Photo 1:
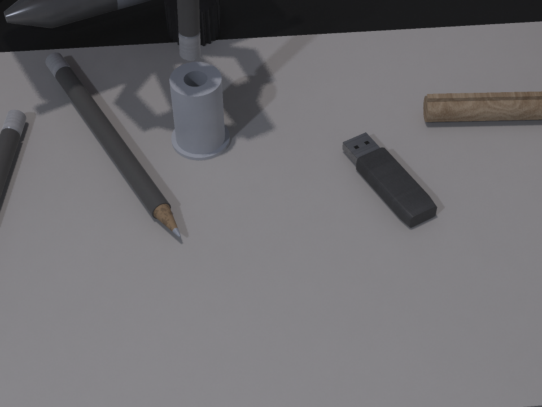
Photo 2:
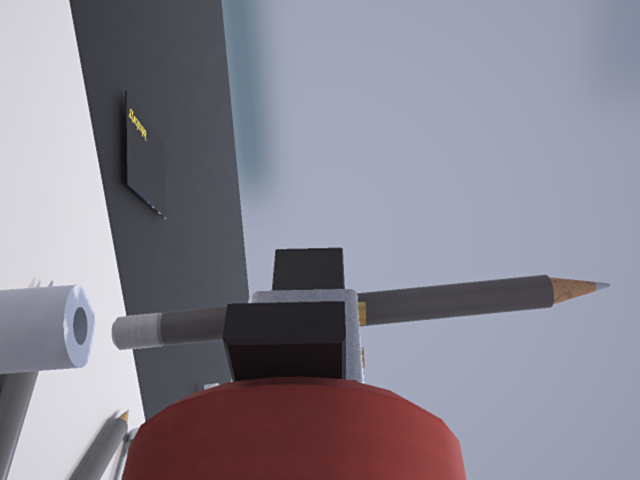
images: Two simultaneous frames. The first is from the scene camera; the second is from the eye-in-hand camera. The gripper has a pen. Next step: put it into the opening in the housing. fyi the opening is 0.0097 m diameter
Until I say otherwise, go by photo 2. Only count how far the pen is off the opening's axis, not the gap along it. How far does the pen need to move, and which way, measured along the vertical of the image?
2.7 mm toward the top
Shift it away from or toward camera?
Away
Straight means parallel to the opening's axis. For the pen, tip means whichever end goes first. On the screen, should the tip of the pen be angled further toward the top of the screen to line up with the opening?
Yes
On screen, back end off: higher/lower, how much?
Higher, 1.5°
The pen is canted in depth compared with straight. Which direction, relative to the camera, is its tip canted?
Away from the camera
